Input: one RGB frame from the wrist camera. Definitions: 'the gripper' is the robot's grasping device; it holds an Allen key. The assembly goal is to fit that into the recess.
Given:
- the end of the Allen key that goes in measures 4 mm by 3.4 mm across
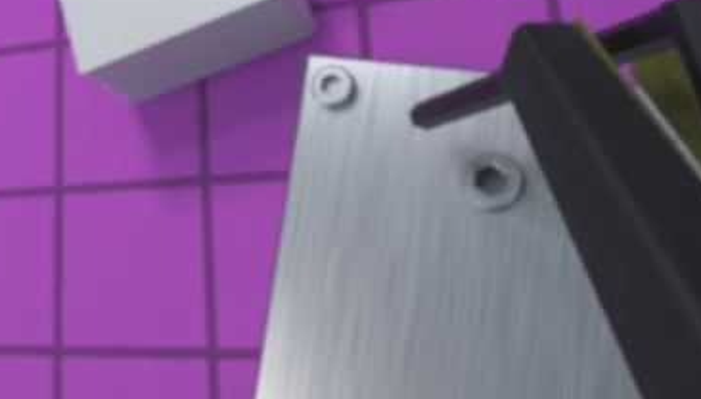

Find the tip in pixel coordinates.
(421, 116)
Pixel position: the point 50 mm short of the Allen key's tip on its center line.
(627, 41)
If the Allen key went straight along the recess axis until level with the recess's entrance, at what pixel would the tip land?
(440, 135)
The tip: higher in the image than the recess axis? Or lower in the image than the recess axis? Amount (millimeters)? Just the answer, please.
higher, 7.2 mm
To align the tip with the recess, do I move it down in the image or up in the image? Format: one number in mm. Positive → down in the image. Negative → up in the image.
+7.2
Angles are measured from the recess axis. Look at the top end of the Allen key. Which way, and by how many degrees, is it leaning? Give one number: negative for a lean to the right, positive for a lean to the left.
-33°
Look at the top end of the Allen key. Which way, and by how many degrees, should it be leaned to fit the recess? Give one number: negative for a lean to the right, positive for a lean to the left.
+33°
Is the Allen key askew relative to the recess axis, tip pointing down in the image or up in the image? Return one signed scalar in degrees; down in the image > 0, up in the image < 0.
-7
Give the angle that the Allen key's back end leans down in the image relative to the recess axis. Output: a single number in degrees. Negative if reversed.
+7
